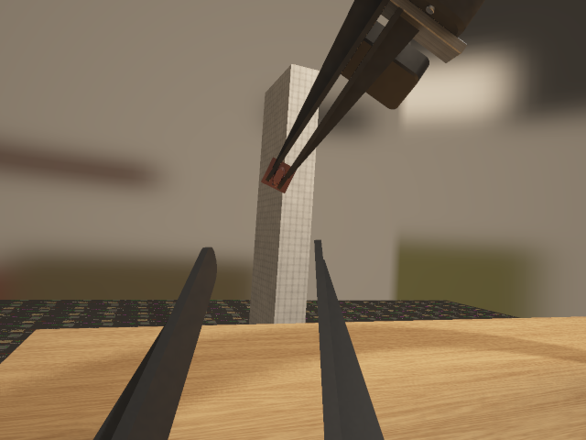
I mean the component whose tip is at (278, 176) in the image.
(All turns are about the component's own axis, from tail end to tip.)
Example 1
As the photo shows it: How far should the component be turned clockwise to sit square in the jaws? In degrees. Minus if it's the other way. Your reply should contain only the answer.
8
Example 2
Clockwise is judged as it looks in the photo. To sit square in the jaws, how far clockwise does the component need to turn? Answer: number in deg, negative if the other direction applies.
8
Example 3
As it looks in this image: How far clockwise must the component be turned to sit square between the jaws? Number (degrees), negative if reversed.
8
